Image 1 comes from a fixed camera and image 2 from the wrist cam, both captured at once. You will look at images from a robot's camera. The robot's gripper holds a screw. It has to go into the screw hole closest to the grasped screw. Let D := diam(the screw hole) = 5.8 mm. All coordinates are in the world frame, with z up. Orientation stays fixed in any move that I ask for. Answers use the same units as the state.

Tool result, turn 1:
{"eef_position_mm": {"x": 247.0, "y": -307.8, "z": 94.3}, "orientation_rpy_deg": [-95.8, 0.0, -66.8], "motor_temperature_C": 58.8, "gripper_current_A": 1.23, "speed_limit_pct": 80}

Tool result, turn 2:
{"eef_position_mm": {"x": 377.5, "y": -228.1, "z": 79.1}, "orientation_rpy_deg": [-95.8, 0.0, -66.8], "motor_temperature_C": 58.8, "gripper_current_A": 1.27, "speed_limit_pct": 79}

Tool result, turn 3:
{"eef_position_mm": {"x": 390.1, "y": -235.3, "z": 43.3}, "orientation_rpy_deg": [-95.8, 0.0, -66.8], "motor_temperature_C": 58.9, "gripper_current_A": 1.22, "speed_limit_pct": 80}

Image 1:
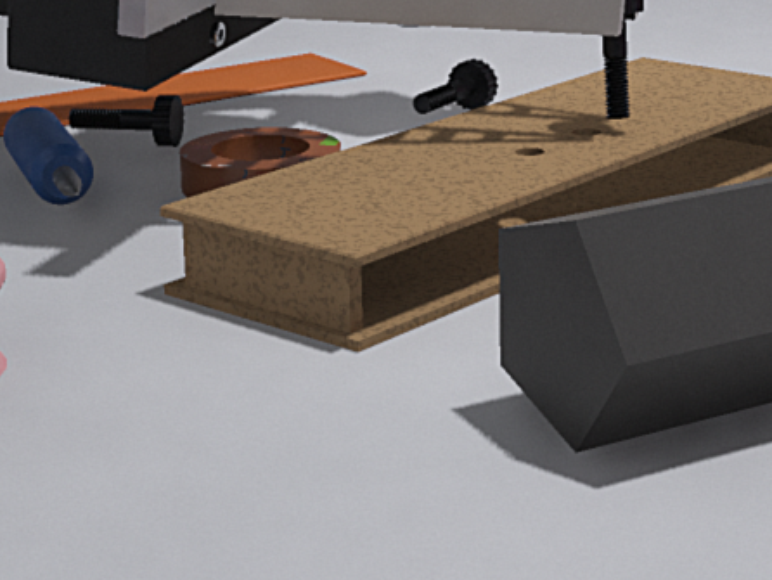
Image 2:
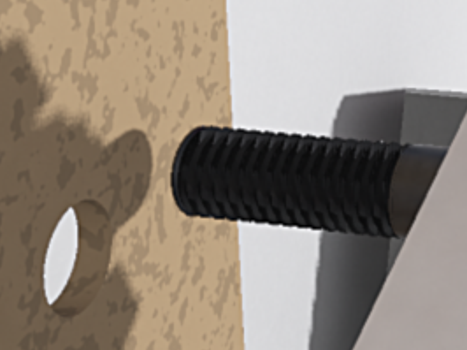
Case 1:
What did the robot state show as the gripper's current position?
{"x": 390.1, "y": -235.3, "z": 43.3}
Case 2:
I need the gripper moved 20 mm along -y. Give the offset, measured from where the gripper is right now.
{"x": 0.0, "y": -20.0, "z": 0.0}
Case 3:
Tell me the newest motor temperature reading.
58.9 C
